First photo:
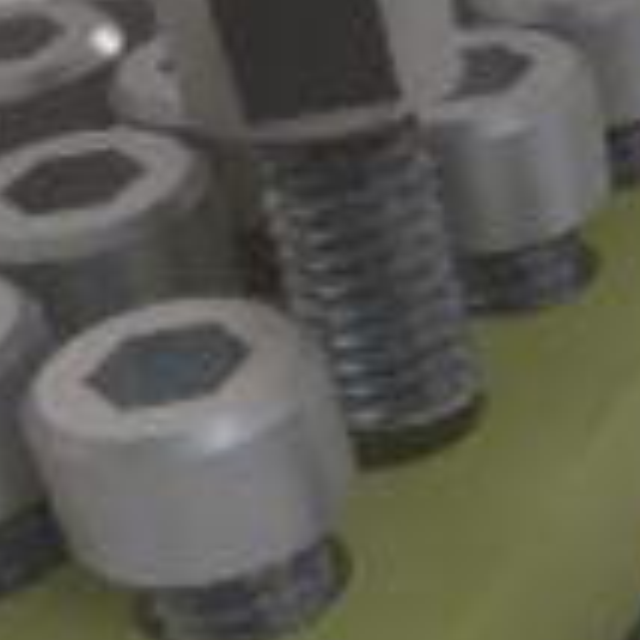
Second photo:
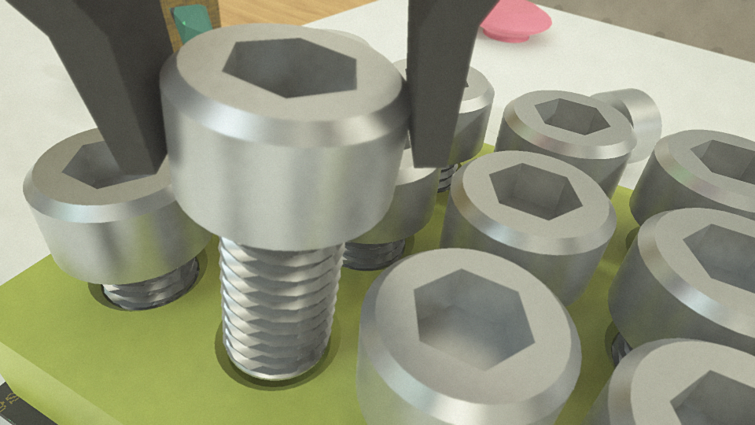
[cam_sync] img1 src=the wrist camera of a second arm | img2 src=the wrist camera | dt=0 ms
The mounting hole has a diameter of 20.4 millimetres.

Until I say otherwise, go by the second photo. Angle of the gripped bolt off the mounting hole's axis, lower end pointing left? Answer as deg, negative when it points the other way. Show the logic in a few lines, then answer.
Lower end at (277, 337)
50 mm back along its center line: (291, 99)
If it were straight, that would be at (255, 96)
The difference has a component of 36.2 px right
At about 7.92 px/mm, that's 36.2 / 7.92 = 4.6 mm
Its tail end leans asin(4.6 / 50) = 5° that way, so its lower end points left
=> 5

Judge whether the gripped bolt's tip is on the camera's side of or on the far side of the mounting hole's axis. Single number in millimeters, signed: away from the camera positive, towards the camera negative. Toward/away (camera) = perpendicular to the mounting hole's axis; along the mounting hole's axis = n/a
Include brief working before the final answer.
The second photo: lower end at (277, 337), mounting hole at (279, 334)
The first photo: lower end at (401, 395), mounting hole at (387, 415)
Let g be the gap along the axis, d the offset away from the second photo's camera, and s the offset to the right in the second photo
s ≈ -0.4 mm
In the second photo it looks -0.3 mm out along the axis: 0.61 g + 0.79 d = -0.3
In the first photo it looks 1.9 mm out along the axis: 0.86 g - 0.05 d + 0.51 s = 1.9
Solving: g = 2.3 mm, d = -2.2 mm
=> -2.2
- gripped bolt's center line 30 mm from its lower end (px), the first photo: (343, 158)
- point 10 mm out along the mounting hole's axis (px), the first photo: (368, 343)
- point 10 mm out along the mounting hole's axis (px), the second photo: (276, 301)
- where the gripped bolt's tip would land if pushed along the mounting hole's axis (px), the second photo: (277, 344)
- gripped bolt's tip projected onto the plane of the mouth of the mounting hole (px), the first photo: (405, 411)
